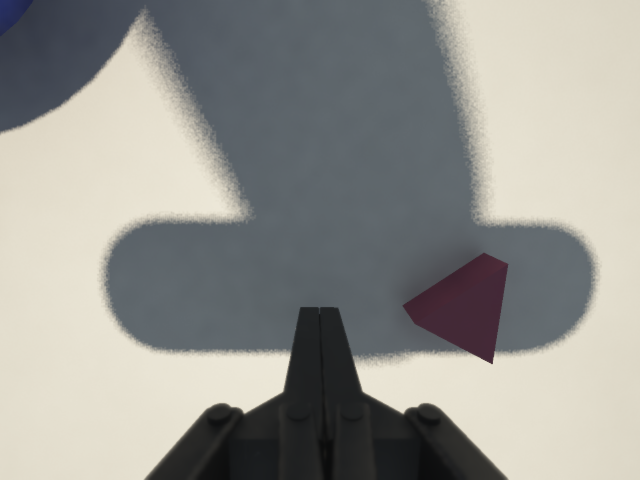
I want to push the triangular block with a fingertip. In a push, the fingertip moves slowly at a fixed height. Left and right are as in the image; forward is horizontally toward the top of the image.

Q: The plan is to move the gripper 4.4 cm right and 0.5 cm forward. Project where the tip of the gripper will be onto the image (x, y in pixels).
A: (438, 317)

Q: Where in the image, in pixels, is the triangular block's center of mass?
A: (461, 309)

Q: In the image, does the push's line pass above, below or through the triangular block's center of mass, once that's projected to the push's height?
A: Through it

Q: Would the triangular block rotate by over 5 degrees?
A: No.

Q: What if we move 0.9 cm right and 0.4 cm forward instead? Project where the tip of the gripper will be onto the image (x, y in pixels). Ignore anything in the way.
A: (344, 322)

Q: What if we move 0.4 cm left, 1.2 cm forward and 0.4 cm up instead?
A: (306, 305)

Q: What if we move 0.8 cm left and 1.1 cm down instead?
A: (298, 319)

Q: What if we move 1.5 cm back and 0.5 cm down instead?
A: (318, 360)

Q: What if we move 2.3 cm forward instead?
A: (318, 271)

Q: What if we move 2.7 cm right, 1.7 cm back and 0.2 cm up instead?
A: (390, 376)
